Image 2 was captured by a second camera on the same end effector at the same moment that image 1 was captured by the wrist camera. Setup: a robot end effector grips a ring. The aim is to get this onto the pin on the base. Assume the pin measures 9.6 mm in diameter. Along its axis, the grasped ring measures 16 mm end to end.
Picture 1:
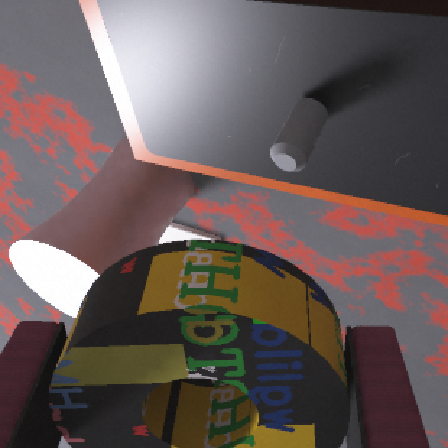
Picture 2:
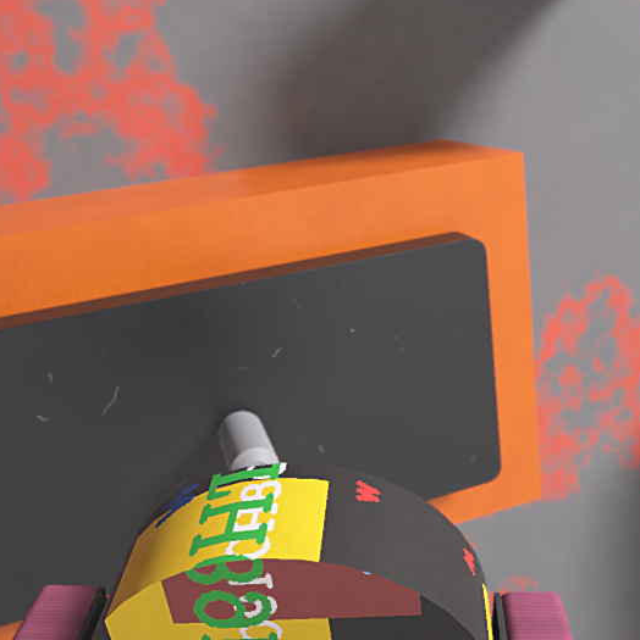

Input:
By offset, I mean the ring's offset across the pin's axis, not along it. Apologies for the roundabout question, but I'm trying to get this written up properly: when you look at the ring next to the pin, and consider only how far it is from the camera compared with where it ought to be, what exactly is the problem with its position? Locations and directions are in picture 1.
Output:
It's too far from the camera
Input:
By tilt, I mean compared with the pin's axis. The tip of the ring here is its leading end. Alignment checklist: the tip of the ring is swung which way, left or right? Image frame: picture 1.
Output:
left
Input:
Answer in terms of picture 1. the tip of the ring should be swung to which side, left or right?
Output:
right
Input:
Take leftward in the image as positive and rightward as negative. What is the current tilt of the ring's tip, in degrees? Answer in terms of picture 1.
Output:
15°
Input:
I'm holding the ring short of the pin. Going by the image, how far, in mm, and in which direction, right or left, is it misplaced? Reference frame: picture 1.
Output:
2.5 mm, right
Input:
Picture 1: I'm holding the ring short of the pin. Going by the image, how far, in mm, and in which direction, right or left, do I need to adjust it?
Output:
2.5 mm, left
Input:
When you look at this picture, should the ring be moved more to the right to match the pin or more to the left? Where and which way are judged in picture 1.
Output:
left
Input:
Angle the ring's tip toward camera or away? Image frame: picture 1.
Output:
toward
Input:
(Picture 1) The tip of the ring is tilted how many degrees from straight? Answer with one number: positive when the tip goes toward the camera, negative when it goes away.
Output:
-19°
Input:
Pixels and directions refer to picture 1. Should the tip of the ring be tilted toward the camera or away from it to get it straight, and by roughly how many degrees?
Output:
Toward the camera, 19°
